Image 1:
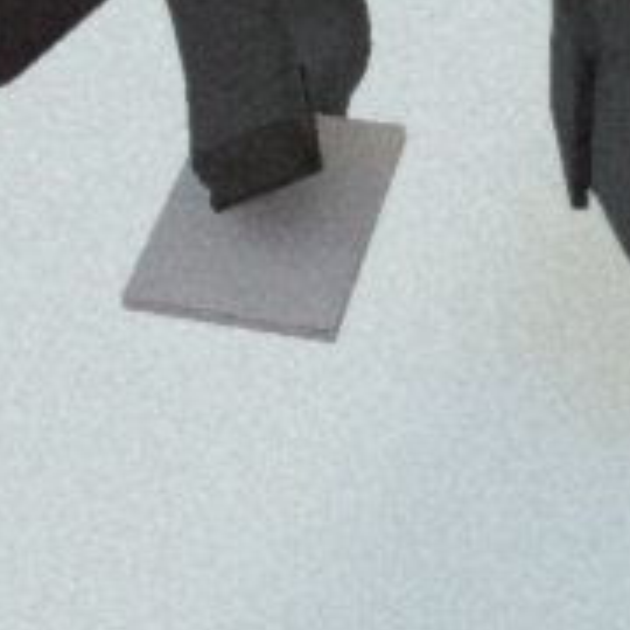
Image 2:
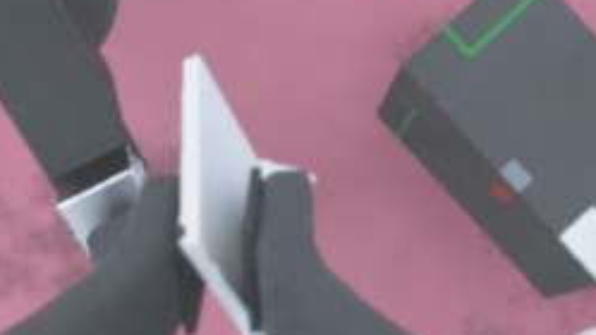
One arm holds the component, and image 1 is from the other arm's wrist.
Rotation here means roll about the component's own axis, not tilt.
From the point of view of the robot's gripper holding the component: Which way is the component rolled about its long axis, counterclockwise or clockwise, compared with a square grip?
Counterclockwise
